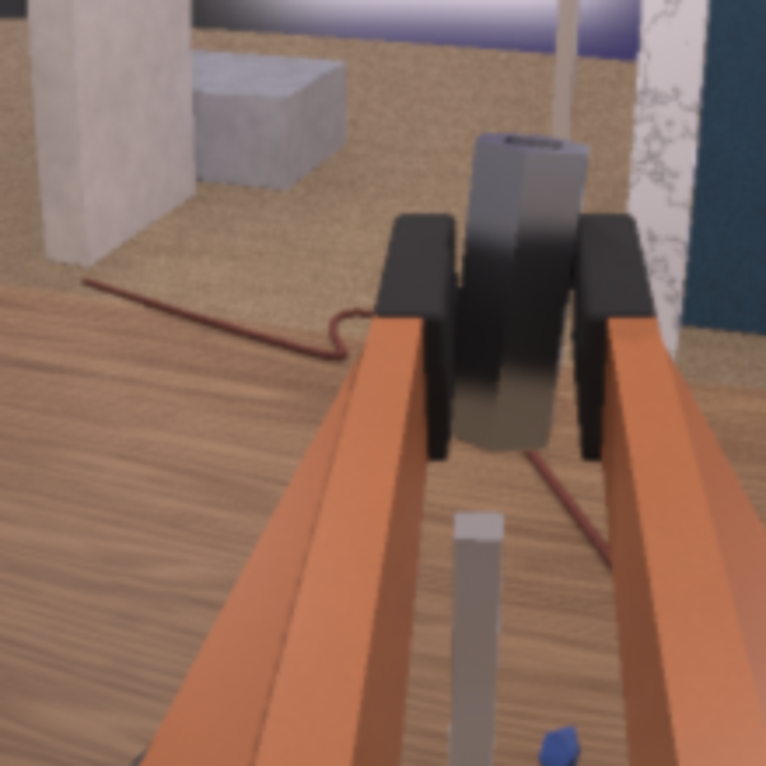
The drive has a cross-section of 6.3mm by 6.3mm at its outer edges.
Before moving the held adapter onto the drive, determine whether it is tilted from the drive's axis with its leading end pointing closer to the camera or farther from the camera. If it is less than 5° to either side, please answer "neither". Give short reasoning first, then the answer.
If it were straight, the held adapter would be seen about 61° from end-on
It's seen about 68° from end-on
Its rear end leans 68 - 61 = 7° farther from the camera, so its leading end points closer to the camera
Final answer: closer

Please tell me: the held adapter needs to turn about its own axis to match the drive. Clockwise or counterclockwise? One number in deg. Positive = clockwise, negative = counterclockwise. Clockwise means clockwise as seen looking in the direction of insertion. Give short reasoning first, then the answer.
Across its leading end, its midline runs from [448, 424] to [549, 439]
Matched to the drive, that would run from [448, 426] to [550, 437]
So it's rolled about 8° clockwise
Final answer: -8

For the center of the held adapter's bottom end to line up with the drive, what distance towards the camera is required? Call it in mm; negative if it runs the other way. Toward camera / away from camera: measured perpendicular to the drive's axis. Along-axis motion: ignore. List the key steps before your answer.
Leading end at [499, 432], drive at [479, 525]
Gap along the axis ≈ 12.4 mm
Pushed straight on, it lands at [495, 513]
Its miss has a component of 13.1 px farther from the camera
Scale that way ≈ 4.19 px/mm
Offset = 13.1 / 4.19 = 3.1 mm
Final answer: 3.1

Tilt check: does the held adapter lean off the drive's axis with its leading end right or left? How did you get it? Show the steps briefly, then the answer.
Leading end at [499, 432]
30 mm back along its center line: [526, 201]
If it were straight, that would be at [508, 208]
The difference has a component of 18.5 px right
At about 8.39 px/mm, that's 18.5 / 8.39 = 2.2 mm
Its rear end leans asin(2.2 / 30) = 4° that way, so its leading end points left
Final answer: left

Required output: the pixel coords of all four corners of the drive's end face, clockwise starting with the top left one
[455, 511], [503, 513], [503, 540], [453, 538]

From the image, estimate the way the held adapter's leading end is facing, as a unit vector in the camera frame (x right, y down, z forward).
[-0.11, 0.97, 0.21]

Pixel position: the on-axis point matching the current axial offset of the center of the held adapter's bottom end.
[481, 443]
